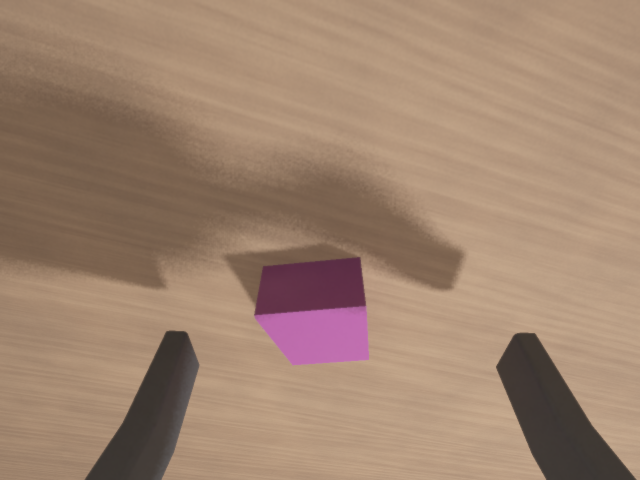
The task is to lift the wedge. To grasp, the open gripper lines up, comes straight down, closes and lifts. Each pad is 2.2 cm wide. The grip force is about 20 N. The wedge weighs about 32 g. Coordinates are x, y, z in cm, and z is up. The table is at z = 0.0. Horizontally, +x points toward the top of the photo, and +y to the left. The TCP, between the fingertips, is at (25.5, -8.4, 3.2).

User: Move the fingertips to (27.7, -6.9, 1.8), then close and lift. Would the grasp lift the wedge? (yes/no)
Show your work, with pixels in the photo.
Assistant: Open fingertips: (143, 274) and (462, 276)
Their height above the table: 1.8 cm
Way in: clear.
The fingers overlap it by 0.7 cm from their tips.
They meet a corner or a slope.
That's too steep for friction to hold.
Answer: no

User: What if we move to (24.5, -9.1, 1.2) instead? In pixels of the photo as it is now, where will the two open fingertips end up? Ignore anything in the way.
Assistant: (228, 320) and (493, 322)

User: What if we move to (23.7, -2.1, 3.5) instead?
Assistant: (30, 384) and (319, 386)
